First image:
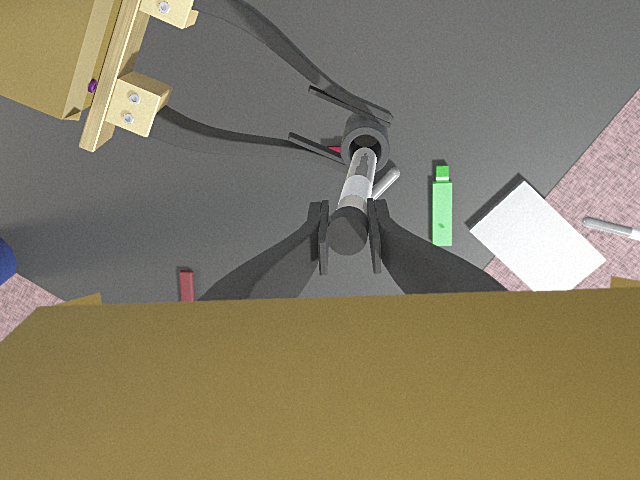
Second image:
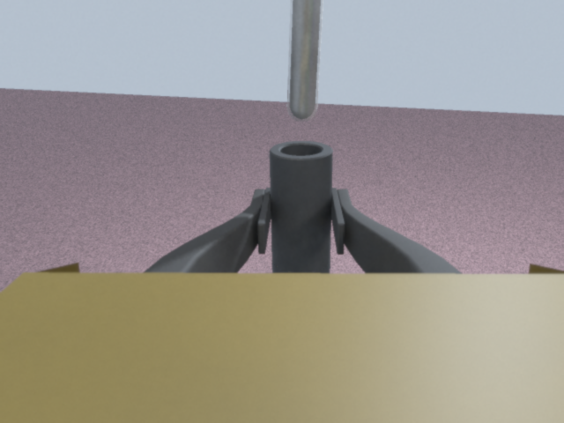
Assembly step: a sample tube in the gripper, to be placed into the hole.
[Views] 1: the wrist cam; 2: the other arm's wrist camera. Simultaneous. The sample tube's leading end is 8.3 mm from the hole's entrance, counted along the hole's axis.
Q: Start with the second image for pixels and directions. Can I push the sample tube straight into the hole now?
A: Not yet. Tilt the sample tube's rear end 2.4 degrees to the left, pivoting on its tip. Then slide it straight in.
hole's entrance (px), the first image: (365, 151)
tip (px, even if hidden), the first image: (365, 156)
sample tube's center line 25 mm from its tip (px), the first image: (360, 175)
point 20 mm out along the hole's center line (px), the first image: (364, 163)
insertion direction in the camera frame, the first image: [0.08, -0.35, 0.93]
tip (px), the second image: (301, 121)
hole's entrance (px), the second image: (301, 149)
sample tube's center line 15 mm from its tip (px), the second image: (303, 68)
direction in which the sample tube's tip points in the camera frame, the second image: [-0.03, 0.91, 0.42]
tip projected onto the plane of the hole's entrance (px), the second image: (301, 148)
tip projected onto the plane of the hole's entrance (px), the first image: (365, 151)
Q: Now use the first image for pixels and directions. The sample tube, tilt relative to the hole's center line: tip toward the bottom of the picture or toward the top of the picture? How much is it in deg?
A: 1.5 degrees up
